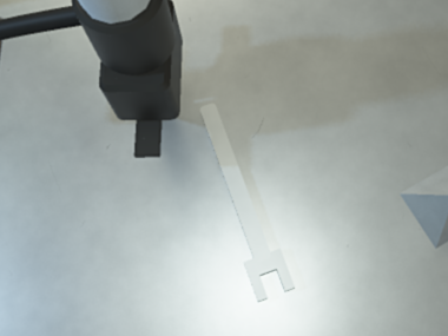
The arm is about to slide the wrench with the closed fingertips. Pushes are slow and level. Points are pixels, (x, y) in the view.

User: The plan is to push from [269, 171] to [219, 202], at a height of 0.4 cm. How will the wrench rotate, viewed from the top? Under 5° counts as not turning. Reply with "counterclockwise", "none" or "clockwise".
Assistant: counterclockwise

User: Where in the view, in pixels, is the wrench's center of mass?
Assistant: [243, 204]

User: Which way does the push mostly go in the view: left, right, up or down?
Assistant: left
